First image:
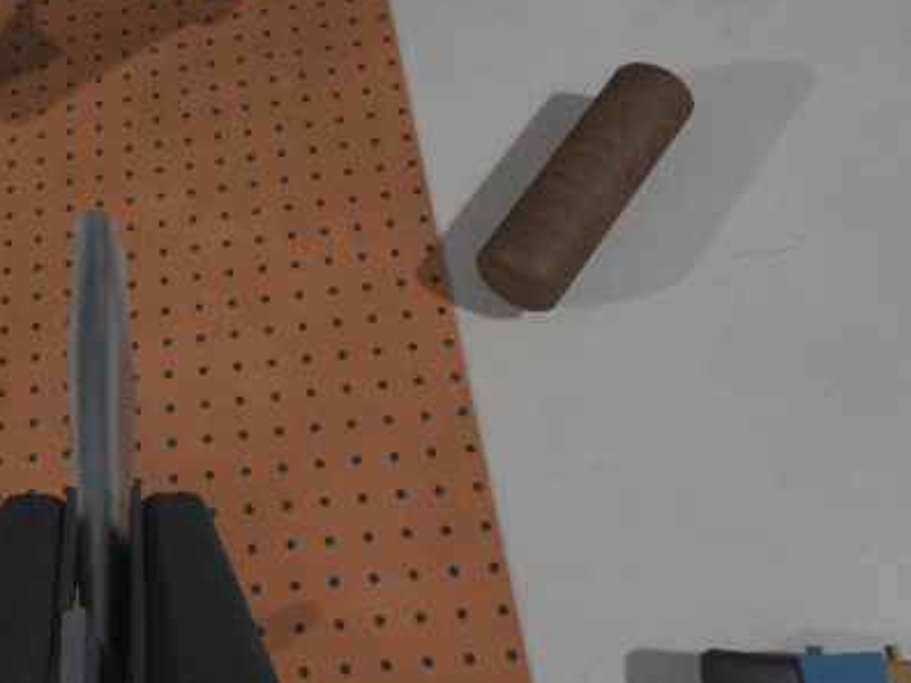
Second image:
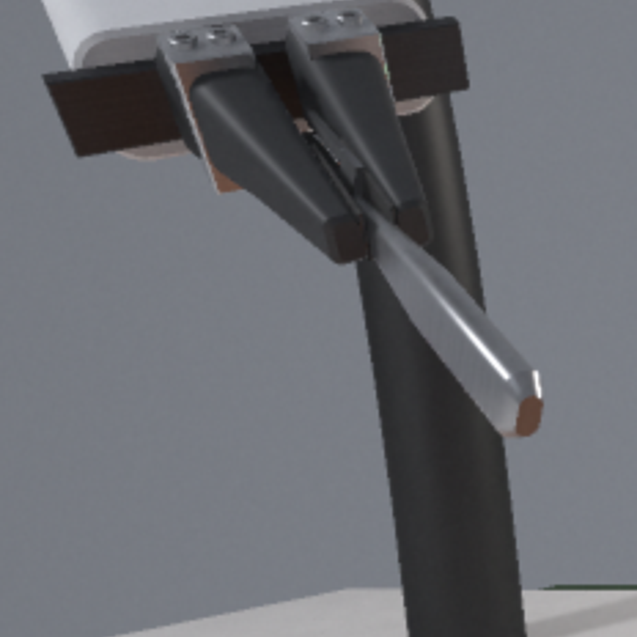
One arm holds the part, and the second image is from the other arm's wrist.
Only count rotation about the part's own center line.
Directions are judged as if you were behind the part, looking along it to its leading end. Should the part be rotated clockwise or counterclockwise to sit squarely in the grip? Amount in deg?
18° clockwise
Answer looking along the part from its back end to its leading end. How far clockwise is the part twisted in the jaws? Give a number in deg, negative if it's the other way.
-18
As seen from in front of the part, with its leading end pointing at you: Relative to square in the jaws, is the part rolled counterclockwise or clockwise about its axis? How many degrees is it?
18° clockwise
